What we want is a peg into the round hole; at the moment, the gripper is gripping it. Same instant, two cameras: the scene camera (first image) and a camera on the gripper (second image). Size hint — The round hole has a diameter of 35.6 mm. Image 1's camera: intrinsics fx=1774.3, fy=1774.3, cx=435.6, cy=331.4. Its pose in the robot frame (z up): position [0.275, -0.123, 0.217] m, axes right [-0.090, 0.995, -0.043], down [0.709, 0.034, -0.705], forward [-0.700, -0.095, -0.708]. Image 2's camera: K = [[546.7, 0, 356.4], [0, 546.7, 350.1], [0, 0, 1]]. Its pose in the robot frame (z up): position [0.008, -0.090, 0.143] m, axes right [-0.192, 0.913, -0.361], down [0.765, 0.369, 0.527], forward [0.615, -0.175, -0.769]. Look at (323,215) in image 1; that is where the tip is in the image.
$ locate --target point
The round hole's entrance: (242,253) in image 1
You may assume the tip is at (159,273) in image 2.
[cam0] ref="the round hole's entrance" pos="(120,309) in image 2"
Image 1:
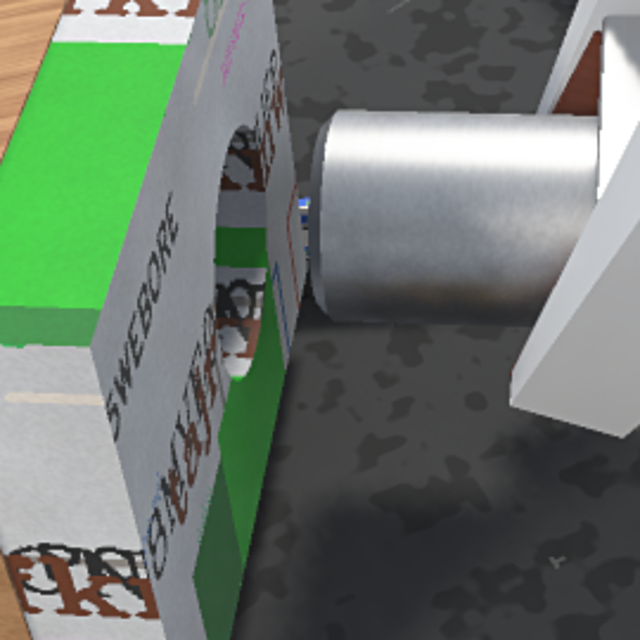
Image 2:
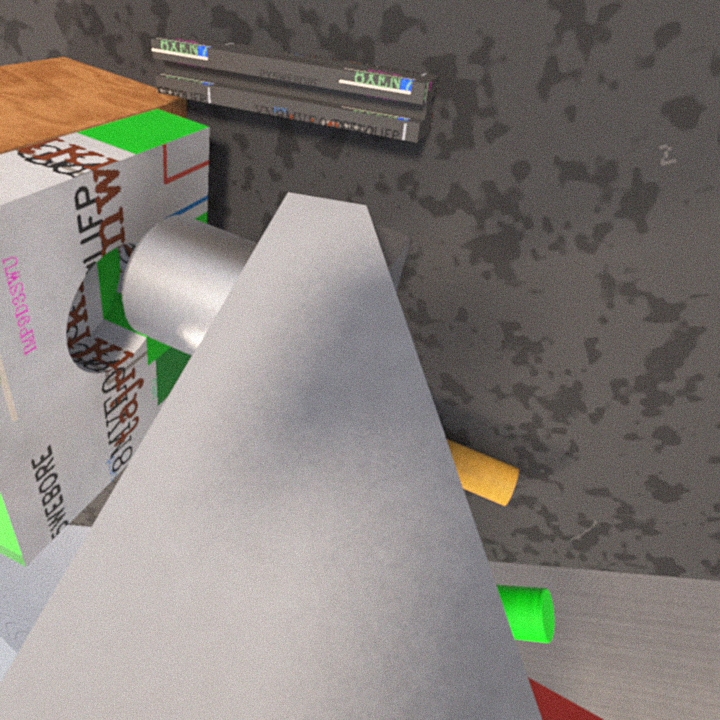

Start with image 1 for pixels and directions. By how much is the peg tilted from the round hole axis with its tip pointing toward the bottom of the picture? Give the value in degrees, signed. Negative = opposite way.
0

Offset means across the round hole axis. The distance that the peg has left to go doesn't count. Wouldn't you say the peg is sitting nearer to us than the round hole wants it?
No

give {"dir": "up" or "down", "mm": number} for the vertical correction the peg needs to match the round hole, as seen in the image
{"dir": "down", "mm": 5.7}

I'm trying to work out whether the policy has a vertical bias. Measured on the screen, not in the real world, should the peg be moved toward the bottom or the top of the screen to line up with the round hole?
Bottom
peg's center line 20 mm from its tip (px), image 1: (461,219)
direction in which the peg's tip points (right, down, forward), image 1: [-0.99, -0.03, 0.10]
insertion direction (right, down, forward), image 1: [-0.99, -0.03, 0.10]
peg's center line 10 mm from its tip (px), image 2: (195,287)
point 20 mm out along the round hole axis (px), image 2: (187,337)
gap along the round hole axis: 9.3 mm
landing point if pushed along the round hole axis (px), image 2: (127,259)
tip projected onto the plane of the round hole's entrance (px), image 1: (260,213)

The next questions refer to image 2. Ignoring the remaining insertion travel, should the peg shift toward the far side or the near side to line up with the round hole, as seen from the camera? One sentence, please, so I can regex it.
It should shift toward the far side.
